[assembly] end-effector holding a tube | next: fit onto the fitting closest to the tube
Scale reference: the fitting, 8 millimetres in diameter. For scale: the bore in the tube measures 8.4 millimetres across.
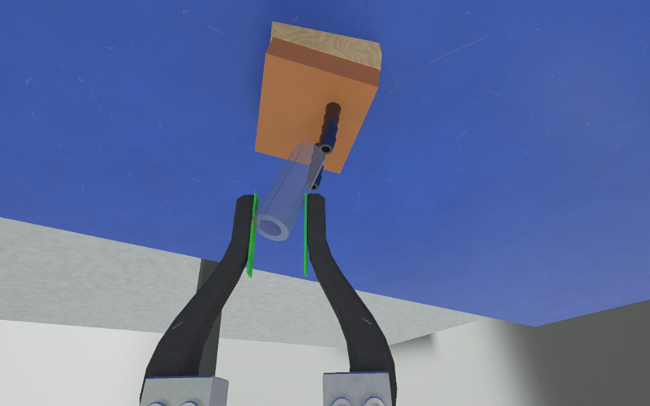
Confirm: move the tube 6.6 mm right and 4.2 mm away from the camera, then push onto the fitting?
No. Tilt the tube's back end 10.6 deg right and 4.3 deg away from the camera, pivoting on its leading end. Then make that move, and push it straight on.
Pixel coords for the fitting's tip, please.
[325, 149]
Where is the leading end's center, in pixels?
[309, 154]
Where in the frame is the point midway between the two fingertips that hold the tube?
[281, 196]
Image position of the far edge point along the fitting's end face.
[324, 154]
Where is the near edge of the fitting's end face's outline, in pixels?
[327, 144]
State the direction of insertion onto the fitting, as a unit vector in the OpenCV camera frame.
[0.13, -0.79, 0.60]
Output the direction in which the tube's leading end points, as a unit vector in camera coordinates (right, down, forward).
[0.30, -0.70, 0.65]
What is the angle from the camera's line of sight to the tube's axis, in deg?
43.7
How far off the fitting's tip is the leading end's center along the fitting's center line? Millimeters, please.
9.4 mm
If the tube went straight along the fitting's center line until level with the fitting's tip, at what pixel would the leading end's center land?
[312, 139]
